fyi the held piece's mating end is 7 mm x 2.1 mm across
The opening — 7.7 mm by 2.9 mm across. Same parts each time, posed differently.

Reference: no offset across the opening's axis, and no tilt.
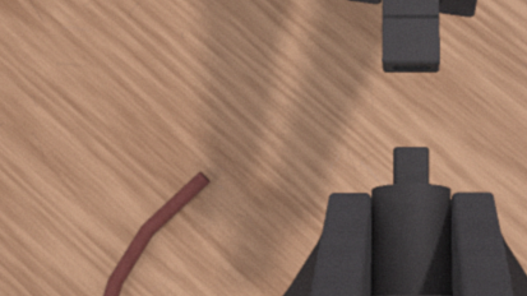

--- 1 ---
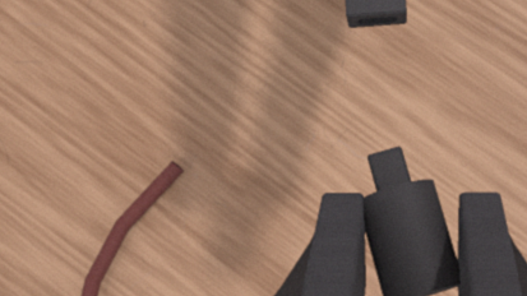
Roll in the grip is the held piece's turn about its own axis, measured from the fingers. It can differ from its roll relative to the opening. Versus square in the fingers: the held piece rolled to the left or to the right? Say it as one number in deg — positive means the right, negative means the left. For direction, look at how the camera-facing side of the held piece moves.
0
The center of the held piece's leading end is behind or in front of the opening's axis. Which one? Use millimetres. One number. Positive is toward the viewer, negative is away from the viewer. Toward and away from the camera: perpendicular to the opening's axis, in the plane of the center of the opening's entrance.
-9.4
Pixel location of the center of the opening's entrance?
(377, 20)
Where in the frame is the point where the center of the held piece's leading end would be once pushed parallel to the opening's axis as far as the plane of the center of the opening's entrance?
(375, 38)
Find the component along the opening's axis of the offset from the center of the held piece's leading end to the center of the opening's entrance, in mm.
23.4 mm

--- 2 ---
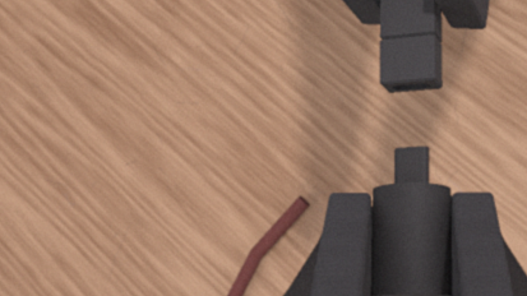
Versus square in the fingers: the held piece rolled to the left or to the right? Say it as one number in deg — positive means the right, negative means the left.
-15
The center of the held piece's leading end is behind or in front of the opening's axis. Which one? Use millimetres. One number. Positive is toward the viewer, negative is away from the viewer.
0.0
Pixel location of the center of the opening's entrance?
(411, 86)
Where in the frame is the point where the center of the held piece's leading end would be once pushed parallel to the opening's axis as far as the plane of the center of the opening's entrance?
(411, 86)
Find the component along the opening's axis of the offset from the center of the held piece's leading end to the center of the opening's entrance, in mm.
12.5 mm

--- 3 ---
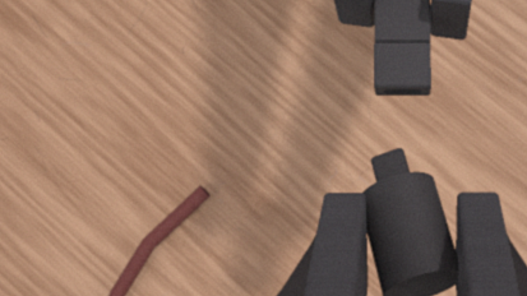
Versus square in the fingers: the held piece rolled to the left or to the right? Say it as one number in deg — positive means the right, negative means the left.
-14
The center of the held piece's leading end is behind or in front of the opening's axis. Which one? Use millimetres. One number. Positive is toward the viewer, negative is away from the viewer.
-0.6
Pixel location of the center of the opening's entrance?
(402, 91)
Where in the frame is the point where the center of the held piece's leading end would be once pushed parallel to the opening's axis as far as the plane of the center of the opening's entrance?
(387, 92)
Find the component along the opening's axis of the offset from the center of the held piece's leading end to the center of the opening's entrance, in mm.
12.9 mm

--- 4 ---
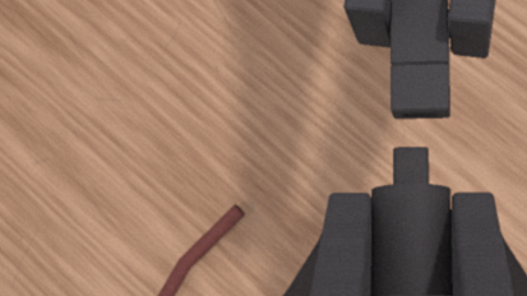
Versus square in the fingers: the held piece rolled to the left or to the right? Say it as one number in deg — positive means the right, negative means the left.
-3
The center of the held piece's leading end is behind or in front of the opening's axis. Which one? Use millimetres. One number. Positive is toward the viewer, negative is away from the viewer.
0.0
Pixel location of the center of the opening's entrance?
(420, 114)
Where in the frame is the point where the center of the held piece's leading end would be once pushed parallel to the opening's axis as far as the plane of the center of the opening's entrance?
(410, 115)
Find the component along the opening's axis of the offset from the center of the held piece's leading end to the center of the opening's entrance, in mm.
6.6 mm

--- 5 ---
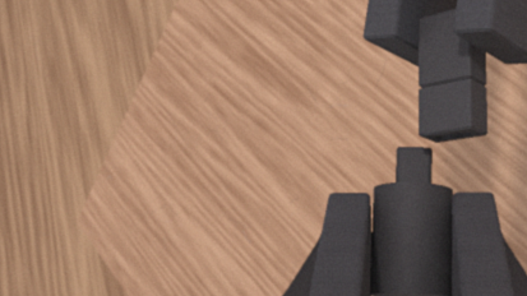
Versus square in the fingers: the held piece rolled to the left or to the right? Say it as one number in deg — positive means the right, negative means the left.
0
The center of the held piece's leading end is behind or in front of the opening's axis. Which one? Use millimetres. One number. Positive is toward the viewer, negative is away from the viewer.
-8.2
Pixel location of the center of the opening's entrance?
(453, 136)
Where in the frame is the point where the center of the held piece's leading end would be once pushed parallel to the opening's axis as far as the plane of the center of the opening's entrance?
(414, 146)
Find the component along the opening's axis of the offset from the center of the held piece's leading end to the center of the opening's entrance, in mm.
0.2 mm

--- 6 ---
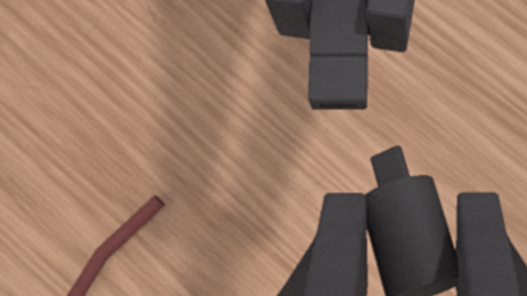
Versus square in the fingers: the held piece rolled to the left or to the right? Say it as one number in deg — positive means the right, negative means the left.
-27
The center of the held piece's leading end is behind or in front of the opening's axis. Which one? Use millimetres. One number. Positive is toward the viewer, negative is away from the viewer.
1.0
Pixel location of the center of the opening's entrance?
(338, 105)
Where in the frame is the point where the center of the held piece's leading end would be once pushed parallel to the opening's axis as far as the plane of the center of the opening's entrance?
(385, 104)
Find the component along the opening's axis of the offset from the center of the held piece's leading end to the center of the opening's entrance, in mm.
9.6 mm
